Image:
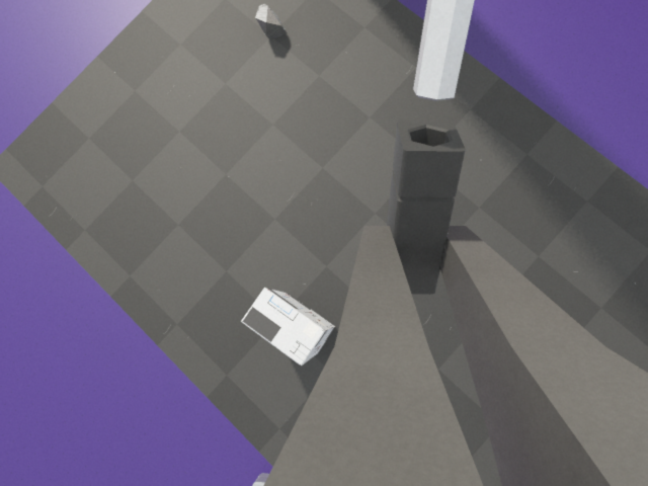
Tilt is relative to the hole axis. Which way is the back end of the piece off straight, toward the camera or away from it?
Away from the camera, by 7°.
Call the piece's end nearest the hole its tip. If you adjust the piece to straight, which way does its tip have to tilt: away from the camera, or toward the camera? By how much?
Away from the camera, 7 degrees
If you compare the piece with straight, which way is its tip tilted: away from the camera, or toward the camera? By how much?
Toward the camera, 7 degrees
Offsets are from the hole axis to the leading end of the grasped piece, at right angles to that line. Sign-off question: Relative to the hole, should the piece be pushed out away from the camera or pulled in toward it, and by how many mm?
Out away from the camera, 1.7 mm
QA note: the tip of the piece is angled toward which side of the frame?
Left
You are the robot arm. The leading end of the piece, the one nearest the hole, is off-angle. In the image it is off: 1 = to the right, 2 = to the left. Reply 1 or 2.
2
